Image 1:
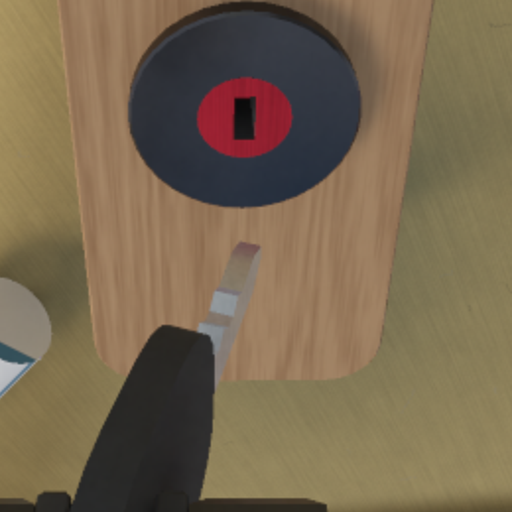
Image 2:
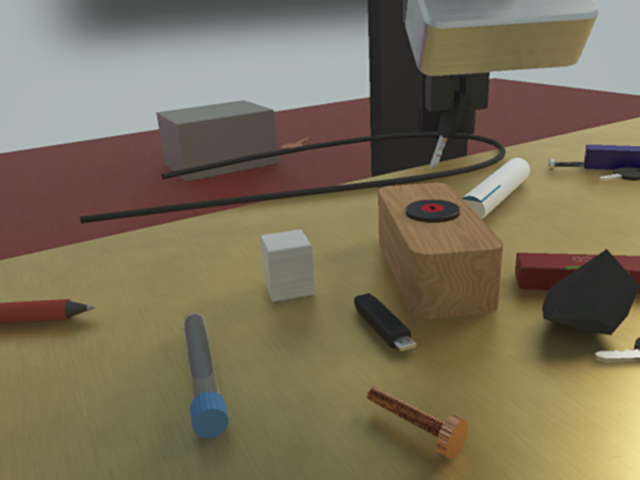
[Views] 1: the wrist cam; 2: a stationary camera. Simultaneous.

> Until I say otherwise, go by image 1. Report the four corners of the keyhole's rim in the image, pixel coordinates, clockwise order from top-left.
(234, 96), (256, 96), (254, 139), (233, 139)
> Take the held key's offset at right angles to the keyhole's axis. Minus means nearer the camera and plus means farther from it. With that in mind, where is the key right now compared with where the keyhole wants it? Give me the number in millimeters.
+3 mm
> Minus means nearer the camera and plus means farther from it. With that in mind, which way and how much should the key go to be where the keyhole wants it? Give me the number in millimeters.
-3 mm
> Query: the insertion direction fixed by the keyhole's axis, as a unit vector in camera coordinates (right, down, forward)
[0.00, -0.52, 0.85]
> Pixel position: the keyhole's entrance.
(244, 118)
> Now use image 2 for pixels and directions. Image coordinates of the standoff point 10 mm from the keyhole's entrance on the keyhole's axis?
(433, 190)
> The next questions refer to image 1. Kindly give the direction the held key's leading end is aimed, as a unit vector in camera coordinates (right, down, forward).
[0.31, -0.49, 0.82]
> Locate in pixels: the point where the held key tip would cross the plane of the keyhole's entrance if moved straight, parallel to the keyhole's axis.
(241, 138)
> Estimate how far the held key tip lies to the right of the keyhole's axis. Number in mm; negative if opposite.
-1
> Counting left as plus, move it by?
-1 mm
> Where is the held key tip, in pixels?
(250, 250)
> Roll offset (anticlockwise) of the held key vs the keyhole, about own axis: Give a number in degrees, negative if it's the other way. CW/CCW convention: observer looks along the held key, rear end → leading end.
-1
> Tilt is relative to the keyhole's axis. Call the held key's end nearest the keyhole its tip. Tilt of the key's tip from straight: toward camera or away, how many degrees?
Away, 2°
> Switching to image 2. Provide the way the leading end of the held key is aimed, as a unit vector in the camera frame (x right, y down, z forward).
[-0.26, 0.89, 0.37]
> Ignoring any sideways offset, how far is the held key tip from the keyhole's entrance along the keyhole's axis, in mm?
21 mm
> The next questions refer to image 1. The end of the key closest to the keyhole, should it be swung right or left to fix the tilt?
It should be swung left.
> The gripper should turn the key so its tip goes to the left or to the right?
So the tip goes to the left.
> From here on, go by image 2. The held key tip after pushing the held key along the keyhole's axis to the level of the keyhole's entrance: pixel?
(431, 206)
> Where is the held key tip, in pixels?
(432, 169)
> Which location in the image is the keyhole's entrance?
(432, 207)
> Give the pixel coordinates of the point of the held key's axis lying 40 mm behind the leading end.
(458, 97)
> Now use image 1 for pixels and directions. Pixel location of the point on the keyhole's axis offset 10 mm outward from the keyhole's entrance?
(248, 164)
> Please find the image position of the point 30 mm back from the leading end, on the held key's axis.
(150, 495)
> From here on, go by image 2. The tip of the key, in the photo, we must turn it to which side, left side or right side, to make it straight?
right
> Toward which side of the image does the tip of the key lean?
Left
